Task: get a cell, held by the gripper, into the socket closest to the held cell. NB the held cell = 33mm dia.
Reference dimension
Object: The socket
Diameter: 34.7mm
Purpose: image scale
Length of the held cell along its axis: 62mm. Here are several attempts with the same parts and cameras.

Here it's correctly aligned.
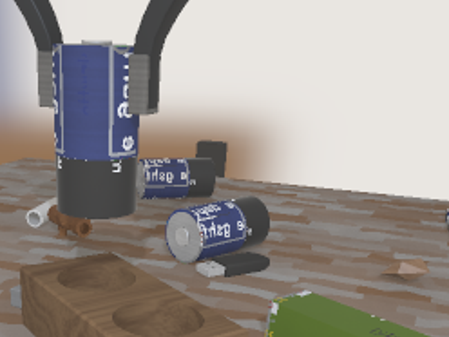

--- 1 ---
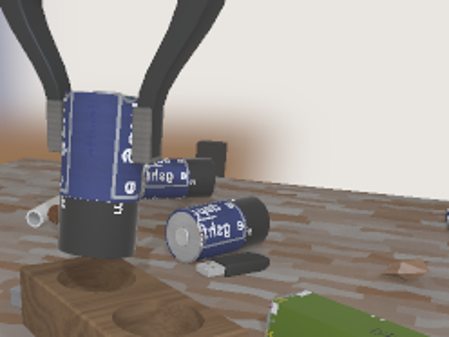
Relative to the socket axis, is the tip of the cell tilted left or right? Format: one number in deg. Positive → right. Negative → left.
-4
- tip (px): (96, 250)
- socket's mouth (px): (96, 277)

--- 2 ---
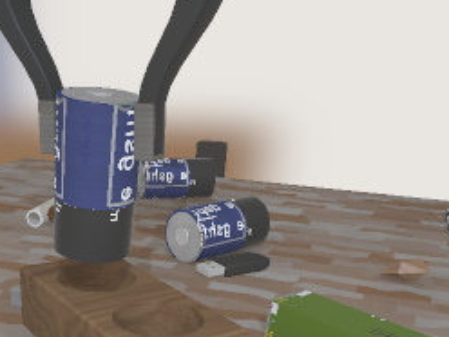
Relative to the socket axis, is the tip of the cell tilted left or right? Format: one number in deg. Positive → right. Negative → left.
-3
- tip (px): (92, 247)
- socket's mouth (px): (96, 277)

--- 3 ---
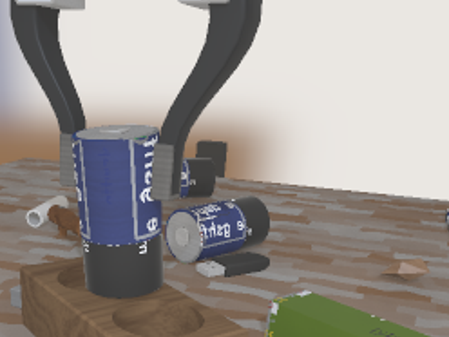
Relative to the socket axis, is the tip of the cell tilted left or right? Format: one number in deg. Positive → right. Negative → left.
5
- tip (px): (124, 283)
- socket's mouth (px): (96, 277)

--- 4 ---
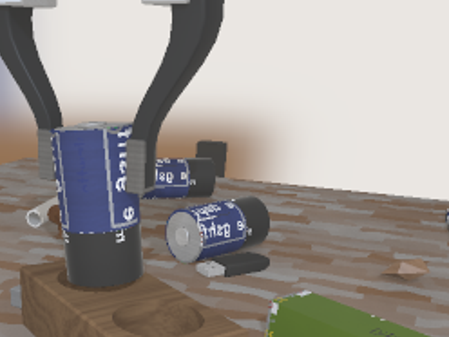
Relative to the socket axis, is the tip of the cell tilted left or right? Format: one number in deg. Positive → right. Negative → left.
6
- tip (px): (105, 275)
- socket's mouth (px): (96, 277)

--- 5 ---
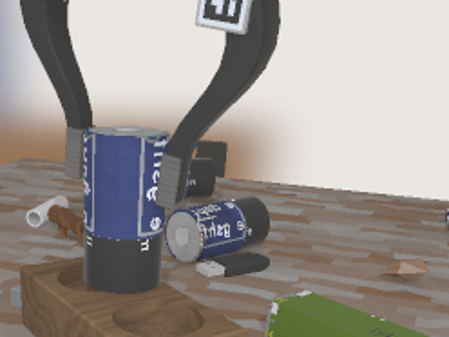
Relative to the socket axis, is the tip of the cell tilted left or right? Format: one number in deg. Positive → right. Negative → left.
-1
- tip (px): (122, 280)
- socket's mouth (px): (96, 277)

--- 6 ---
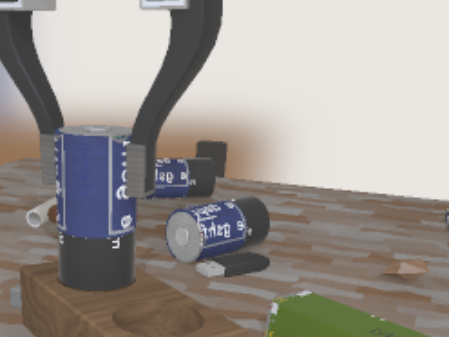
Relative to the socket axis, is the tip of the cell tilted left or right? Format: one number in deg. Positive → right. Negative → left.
0
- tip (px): (96, 277)
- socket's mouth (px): (96, 277)
